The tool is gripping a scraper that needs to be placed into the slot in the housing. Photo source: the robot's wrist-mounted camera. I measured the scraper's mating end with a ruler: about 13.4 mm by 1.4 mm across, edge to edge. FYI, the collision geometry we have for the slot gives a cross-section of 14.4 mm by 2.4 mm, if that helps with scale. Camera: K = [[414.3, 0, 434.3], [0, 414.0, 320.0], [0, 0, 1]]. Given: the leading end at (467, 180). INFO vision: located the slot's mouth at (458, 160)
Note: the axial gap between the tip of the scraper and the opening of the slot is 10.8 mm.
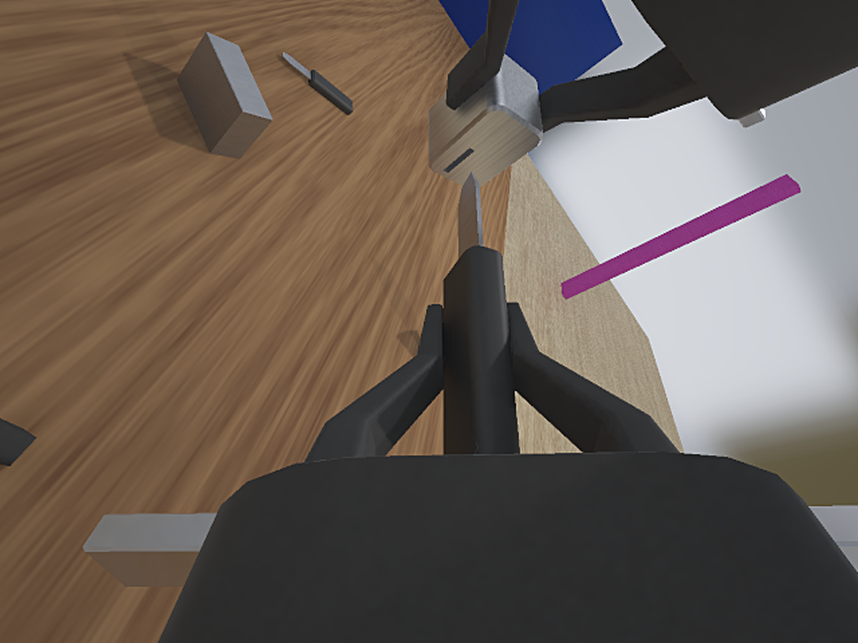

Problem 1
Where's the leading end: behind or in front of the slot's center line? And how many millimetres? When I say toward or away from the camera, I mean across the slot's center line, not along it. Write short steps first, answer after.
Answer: Leading end at (467, 180), slot at (458, 160)
Gap along the axis ≈ 10.8 mm
Pushed straight in, it lands at (466, 153)
Its miss has a component of 6.6 px toward the viewer
Scale that way ≈ 2.0 px/mm
Offset = 6.6 / 2.0 = 3.3 mm
=> In front, 3.3 mm
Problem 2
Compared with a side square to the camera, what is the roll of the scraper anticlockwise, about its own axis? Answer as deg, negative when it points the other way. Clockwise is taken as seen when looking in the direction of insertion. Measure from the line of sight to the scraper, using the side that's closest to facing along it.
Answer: -28
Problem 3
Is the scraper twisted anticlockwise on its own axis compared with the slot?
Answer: Yes
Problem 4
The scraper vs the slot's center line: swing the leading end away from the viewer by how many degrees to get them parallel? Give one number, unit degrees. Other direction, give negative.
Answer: -10
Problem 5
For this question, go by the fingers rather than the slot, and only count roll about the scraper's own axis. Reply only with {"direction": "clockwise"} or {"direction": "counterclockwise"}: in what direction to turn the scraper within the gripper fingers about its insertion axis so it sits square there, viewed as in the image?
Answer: {"direction": "counterclockwise"}
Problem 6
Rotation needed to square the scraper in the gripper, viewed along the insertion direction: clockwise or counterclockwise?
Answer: Counterclockwise
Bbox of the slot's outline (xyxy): [443, 147, 475, 173]
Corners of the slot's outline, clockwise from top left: (443, 170), (469, 147), (475, 150), (448, 173)
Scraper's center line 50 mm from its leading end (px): (472, 308)
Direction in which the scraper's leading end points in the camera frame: [0.01, -0.87, 0.49]
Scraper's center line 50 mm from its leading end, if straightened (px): (473, 321)
